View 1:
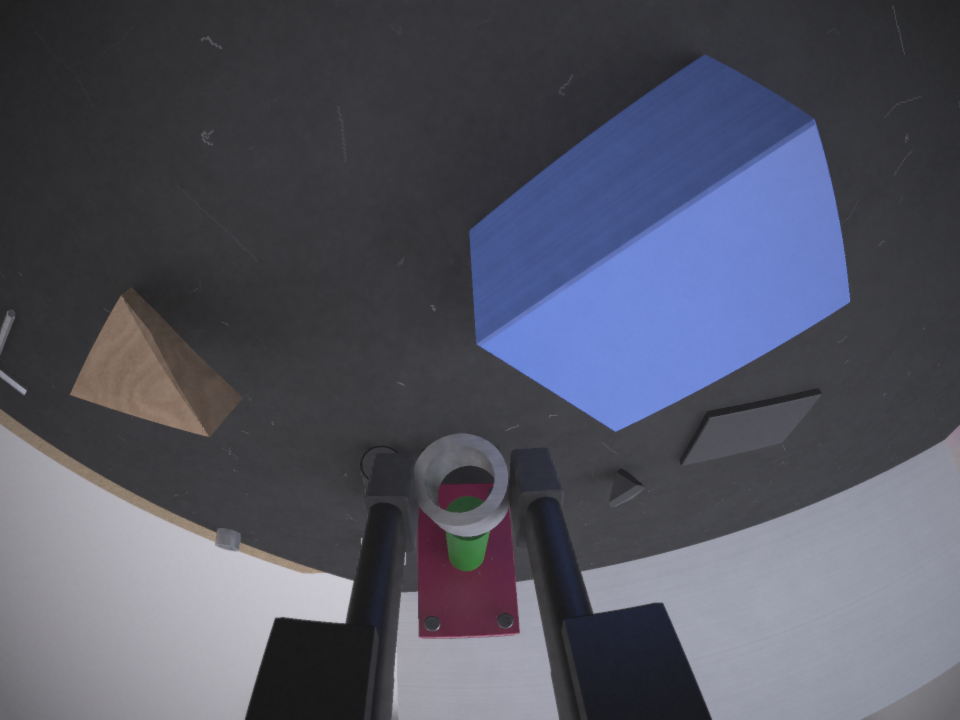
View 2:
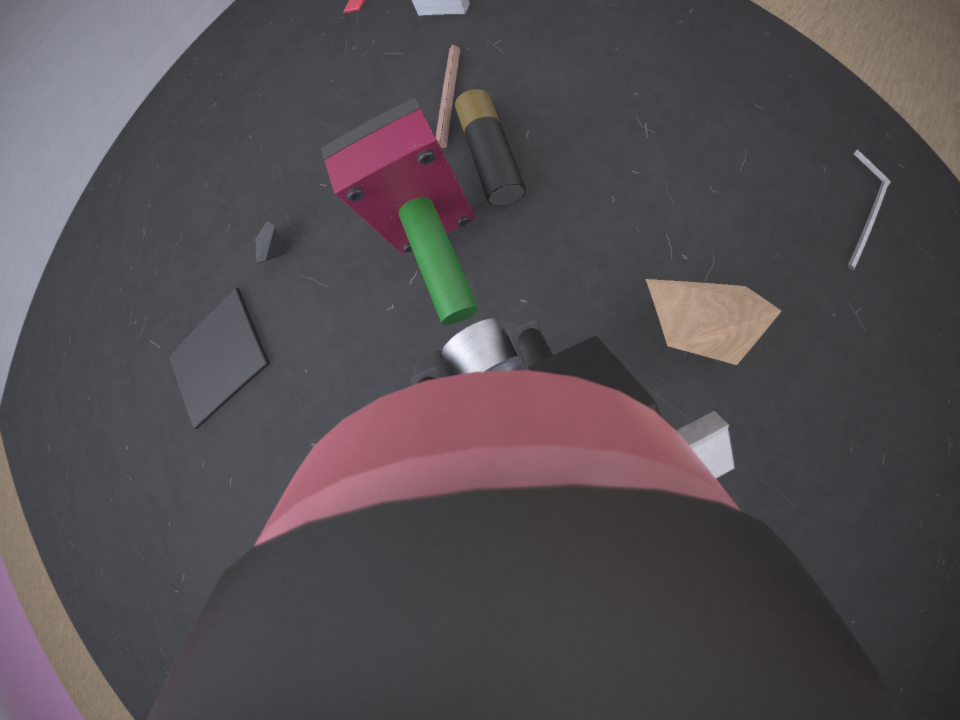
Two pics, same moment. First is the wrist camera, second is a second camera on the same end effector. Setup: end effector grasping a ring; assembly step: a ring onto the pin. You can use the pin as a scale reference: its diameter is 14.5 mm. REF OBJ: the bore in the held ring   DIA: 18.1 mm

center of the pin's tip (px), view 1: [468, 518]
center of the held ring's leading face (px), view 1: [468, 494]
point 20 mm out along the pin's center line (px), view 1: [469, 495]
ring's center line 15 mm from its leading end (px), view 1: [460, 480]
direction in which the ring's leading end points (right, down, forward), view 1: [0.11, 0.54, 0.84]
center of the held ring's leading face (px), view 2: [470, 338]
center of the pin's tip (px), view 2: [460, 316]
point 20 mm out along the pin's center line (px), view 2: [480, 366]
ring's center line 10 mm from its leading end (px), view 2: [484, 360]
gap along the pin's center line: 8 mm
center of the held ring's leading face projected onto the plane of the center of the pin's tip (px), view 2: [462, 318]
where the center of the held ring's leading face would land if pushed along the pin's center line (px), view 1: [467, 504]
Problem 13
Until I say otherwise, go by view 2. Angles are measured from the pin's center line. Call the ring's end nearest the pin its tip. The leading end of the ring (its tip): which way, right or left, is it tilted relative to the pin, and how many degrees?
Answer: Left, 8°
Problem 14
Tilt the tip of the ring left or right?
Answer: Right
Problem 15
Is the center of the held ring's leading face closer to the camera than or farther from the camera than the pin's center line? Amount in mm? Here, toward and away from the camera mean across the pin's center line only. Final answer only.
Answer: farther, 4 mm
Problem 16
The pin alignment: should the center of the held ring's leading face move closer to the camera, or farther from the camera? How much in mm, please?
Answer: closer, 4 mm
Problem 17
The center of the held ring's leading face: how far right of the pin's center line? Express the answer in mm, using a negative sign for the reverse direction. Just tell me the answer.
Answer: +1
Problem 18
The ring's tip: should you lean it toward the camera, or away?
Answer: toward
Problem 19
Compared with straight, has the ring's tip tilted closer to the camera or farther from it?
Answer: Farther from the camera.
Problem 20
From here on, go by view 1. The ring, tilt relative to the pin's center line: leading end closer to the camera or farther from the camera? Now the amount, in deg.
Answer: farther, 6°
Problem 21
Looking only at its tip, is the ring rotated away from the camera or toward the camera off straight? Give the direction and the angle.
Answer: Away from the camera, 6°
